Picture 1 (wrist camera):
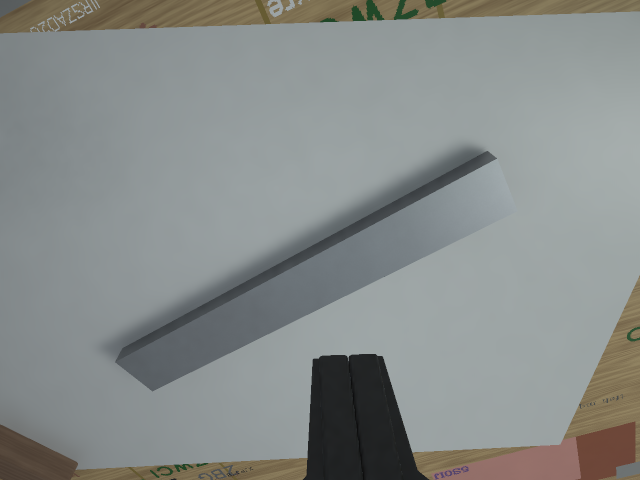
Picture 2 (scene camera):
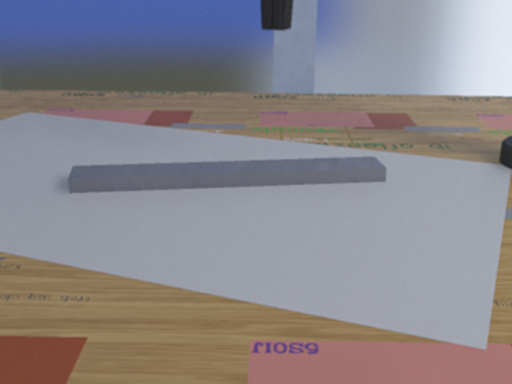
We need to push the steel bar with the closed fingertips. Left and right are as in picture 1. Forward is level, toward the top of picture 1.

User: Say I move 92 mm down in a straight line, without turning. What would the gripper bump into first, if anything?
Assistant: Nothing
